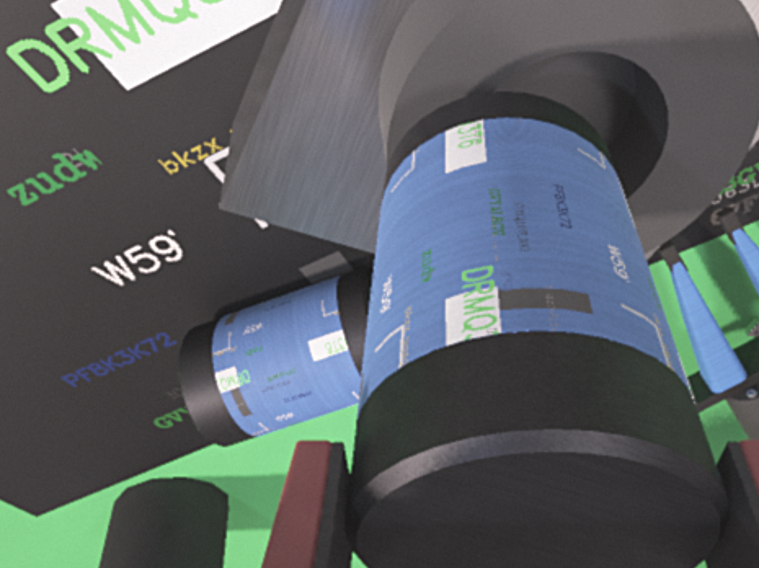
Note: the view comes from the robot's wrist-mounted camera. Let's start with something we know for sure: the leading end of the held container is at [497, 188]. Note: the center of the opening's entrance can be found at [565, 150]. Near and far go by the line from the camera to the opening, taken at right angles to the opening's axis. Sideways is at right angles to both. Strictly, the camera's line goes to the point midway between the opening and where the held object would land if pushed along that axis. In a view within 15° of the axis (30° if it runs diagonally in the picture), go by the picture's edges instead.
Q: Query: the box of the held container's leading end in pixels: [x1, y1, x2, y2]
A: [392, 95, 604, 264]
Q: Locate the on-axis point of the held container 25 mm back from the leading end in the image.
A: [504, 252]
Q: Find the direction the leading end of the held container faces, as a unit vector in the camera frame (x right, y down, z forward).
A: [0.00, -0.64, 0.76]
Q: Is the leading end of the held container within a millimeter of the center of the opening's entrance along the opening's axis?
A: No
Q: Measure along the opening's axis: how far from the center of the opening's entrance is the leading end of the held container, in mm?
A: 19 mm
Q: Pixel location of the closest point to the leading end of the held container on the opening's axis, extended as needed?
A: [585, 188]
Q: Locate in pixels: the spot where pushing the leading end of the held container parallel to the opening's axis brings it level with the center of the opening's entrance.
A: [483, 149]
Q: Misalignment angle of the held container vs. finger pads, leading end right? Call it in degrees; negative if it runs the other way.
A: 0
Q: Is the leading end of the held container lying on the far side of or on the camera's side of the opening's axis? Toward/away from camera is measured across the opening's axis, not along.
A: Camera's side
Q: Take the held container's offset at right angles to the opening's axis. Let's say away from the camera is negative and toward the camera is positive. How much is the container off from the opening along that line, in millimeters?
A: +13 mm
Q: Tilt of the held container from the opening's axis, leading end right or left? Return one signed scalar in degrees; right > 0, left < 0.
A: 8
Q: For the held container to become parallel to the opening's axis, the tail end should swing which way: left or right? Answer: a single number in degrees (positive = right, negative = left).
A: 8
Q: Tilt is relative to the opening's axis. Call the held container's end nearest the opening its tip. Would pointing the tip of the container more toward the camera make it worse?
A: No
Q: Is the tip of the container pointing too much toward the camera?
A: No
